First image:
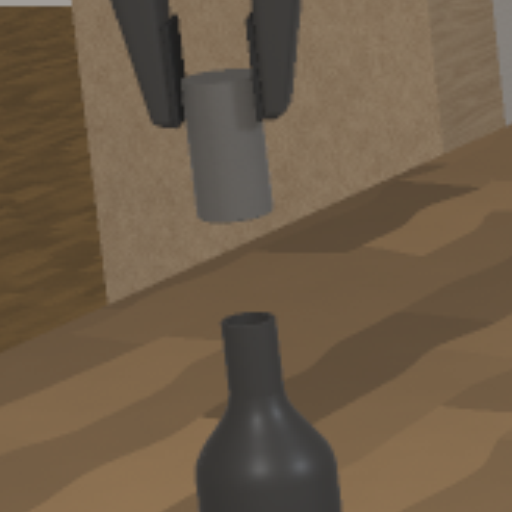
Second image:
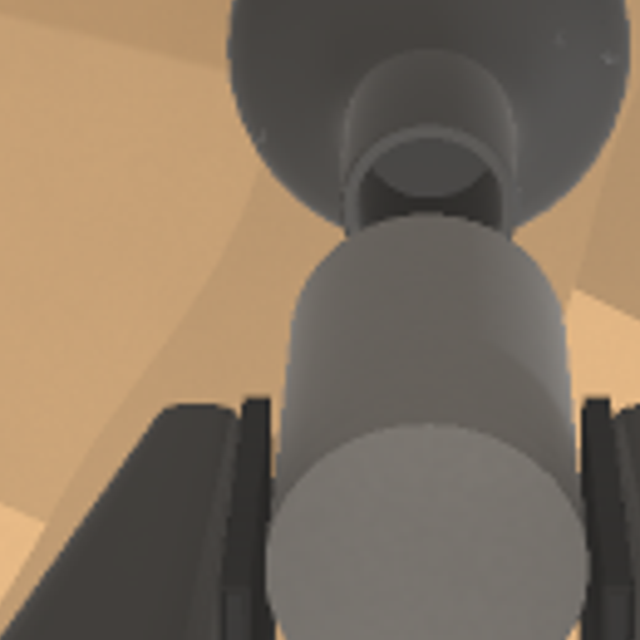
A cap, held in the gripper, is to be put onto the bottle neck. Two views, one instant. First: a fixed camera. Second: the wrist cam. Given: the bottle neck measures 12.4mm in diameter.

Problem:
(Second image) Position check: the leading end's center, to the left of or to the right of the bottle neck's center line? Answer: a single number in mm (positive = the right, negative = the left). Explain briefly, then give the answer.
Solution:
Leading end at (427, 341), bottle neck at (429, 207)
Gap along the axis ≈ 24.0 mm
Pushed straight on, it lands at (427, 205)
Its miss has a component of 1.7 px to the left
Scale that way ≈ 14.51 px/mm
Offset = 1.7 / 14.51 = 0.1 mm
Final answer: -0.1

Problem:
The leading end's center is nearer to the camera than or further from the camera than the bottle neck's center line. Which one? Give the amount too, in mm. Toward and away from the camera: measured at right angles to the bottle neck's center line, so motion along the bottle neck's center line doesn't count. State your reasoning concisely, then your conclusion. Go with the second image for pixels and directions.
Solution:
The second image: leading end at (427, 341), bottle neck at (429, 207)
The first image: leading end at (235, 213), bottle neck at (248, 319)
Let g be the gap along the axis, d the offset away from the second image's camera, and s the offset to the right in the second image
s ≈ -0.1 mm
In the second image it looks 8.3 mm out along the axis: 0.35 g + 0.94 d = 8.3
In the first image it looks 23.3 mm out along the axis: 0.97 g - 0.26 d - 0.04 s = 23.3
Solving: g = 24.0 mm, d = -0.1 mm
Final answer: Nearer, 0.1 mm

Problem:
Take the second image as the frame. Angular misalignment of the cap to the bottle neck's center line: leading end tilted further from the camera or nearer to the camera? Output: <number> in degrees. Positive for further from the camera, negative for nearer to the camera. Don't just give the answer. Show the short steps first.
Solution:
If it were straight, the cap would be seen about 23° from end-on
It's seen about 23° from end-on
Its rear end leans 23 - 23 = 0°
Final answer: 0

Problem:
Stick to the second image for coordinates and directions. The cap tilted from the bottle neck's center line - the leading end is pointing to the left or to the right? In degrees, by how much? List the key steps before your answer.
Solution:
Leading end at (427, 341)
30 mm back along its center line: (426, 562)
If it were straight, that would be at (428, 562)
The difference has a component of 1.5 px to the left
At about 18.79 px/mm, that's 1.5 / 18.79 = 0.1 mm
Its rear end leans asin(0.1 / 30) = 0° that way
Final answer: 0°

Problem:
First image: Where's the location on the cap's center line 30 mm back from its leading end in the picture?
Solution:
(219, 81)

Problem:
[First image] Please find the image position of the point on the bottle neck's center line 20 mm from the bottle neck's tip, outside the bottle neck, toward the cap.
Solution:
(237, 231)

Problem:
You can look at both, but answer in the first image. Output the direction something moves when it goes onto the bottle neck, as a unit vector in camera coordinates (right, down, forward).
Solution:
[0.12, 0.99, 0.09]

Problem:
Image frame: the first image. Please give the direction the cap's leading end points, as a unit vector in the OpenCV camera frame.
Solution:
[0.12, 0.99, 0.09]

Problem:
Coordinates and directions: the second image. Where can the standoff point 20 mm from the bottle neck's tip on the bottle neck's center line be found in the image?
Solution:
(429, 319)

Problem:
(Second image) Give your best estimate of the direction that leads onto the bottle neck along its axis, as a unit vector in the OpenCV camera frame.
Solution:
[0.00, -0.38, 0.93]

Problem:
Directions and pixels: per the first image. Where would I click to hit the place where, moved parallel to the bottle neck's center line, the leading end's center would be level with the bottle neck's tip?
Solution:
(247, 318)
